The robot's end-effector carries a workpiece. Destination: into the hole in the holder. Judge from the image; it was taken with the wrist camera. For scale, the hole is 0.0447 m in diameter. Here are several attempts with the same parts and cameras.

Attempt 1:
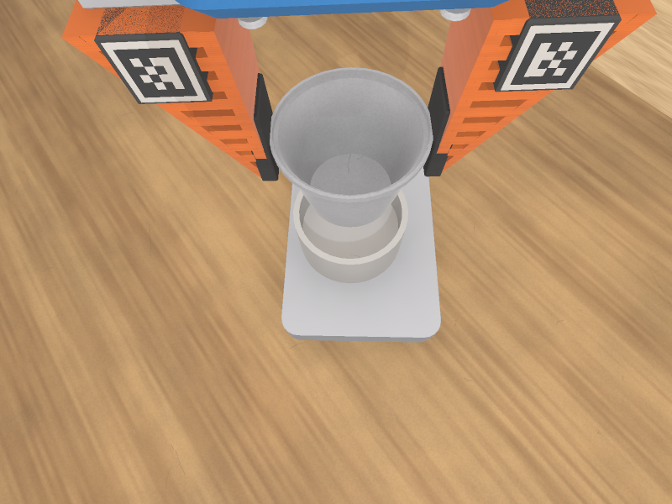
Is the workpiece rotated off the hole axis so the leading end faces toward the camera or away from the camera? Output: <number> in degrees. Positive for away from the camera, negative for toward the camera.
0.0

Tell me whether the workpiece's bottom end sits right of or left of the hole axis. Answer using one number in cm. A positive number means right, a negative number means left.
0.0

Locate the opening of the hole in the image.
[350, 210]

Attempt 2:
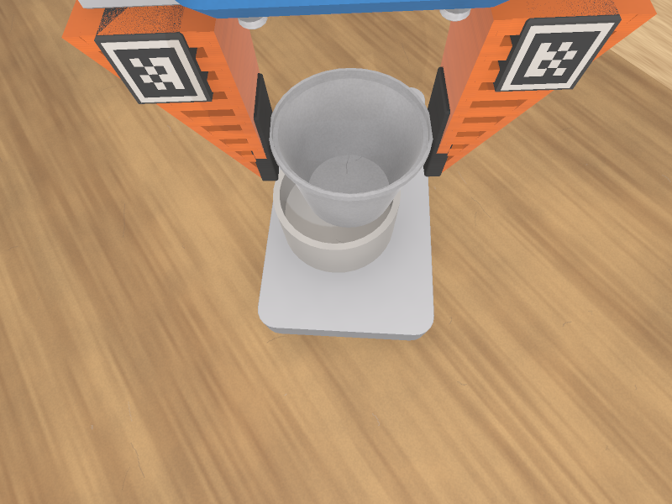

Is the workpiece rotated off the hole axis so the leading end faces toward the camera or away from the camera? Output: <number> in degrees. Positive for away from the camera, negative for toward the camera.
-1.0

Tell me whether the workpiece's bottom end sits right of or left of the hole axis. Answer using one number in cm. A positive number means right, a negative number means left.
0.5

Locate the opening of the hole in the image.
[336, 191]

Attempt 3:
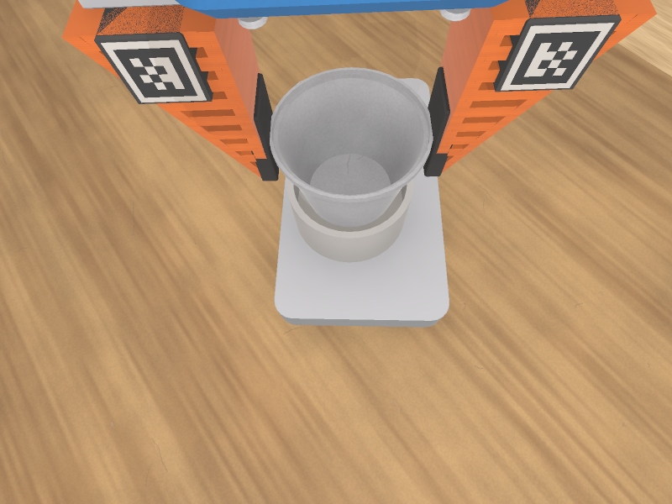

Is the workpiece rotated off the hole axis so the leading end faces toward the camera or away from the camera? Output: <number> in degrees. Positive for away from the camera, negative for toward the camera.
0.0

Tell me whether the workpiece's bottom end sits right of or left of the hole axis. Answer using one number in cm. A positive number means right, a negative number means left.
0.0

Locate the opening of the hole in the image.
[349, 180]

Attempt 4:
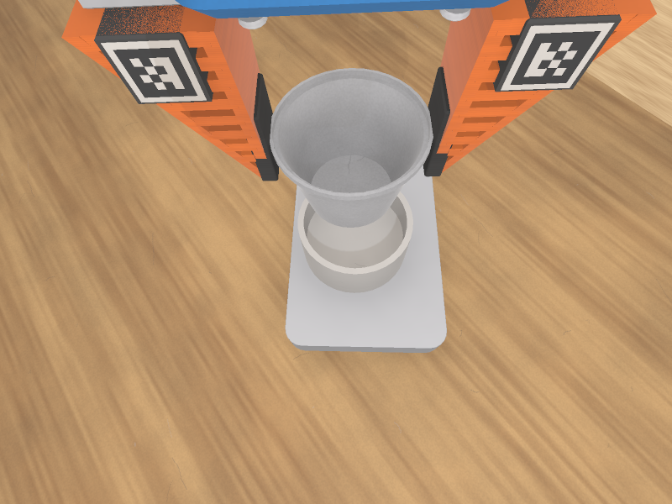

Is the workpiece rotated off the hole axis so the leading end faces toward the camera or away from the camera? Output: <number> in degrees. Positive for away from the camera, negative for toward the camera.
0.0

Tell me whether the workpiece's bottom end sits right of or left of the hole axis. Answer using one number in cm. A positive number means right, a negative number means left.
-0.2

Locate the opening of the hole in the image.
[355, 220]

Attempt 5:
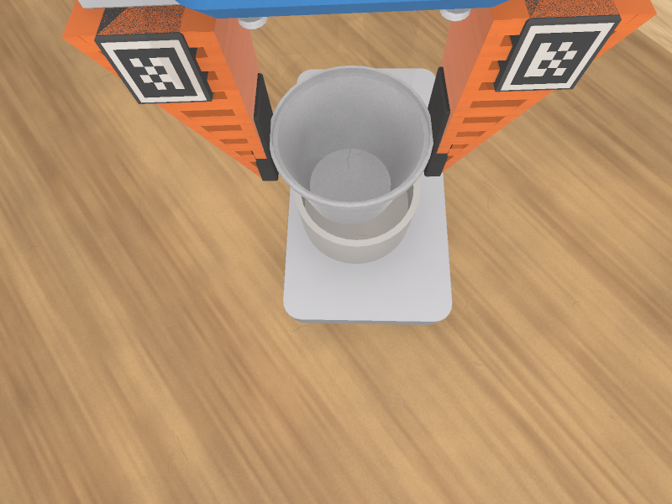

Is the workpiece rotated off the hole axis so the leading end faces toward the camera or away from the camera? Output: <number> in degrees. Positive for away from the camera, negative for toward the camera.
-0.5

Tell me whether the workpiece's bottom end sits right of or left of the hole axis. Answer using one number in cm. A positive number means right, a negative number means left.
-0.3

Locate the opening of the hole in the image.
[356, 186]
